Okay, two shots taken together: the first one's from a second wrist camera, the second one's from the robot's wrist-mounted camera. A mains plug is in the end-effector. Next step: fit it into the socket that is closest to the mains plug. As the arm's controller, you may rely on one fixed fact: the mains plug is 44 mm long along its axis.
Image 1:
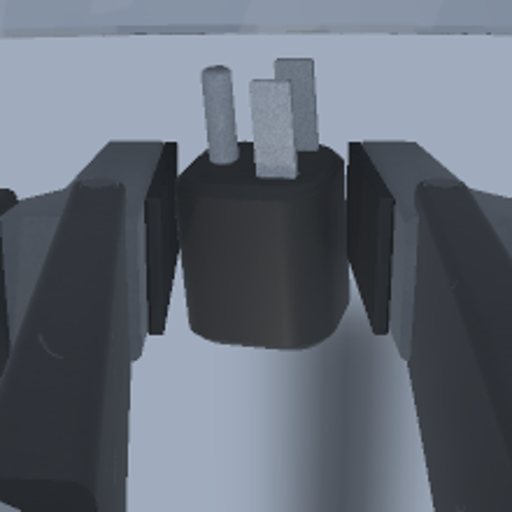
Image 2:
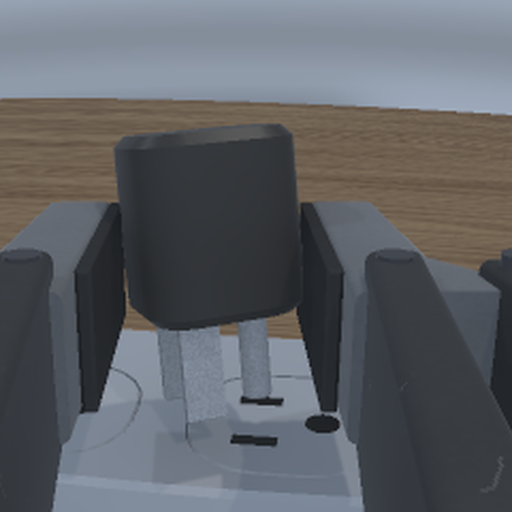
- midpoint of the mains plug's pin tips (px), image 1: (250, 68)
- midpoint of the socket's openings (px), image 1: (182, 33)
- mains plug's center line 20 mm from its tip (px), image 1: (260, 187)
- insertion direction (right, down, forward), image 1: [-0.01, -0.99, -0.15]
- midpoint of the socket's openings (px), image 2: (288, 421)
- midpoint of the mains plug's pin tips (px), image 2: (224, 402)
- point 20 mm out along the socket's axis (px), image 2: (291, 315)
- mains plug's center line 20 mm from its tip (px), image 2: (213, 282)
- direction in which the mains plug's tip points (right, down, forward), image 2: [0.08, 0.98, 0.16]
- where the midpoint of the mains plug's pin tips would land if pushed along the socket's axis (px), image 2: (224, 430)
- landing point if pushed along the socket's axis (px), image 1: (250, 32)
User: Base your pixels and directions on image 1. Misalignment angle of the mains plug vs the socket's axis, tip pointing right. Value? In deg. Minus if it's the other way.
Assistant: -5
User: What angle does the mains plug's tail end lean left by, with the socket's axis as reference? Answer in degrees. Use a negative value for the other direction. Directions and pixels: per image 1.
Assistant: -5
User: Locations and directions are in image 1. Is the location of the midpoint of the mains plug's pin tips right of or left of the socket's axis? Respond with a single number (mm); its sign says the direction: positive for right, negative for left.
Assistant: 10.7
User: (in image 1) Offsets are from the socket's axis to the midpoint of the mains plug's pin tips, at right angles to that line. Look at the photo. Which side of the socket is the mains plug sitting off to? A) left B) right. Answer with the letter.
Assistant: B
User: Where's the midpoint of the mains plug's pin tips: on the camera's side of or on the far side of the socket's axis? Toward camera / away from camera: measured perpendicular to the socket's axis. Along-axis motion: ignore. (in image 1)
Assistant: camera's side
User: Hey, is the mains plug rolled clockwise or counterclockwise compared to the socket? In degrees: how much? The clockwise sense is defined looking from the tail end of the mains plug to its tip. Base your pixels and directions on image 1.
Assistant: 28 deg counterclockwise
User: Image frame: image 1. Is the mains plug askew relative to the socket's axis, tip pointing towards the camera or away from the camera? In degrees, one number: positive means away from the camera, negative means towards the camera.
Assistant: -12
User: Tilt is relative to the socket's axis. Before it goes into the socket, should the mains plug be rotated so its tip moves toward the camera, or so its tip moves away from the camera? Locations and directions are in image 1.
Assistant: It should be rotated so its tip moves away from the camera.
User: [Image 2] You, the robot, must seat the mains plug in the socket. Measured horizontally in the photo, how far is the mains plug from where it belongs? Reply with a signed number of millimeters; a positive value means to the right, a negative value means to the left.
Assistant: -10.7 mm
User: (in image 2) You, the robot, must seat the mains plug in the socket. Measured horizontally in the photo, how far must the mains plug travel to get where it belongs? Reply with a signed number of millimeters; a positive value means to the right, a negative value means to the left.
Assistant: +10.7 mm
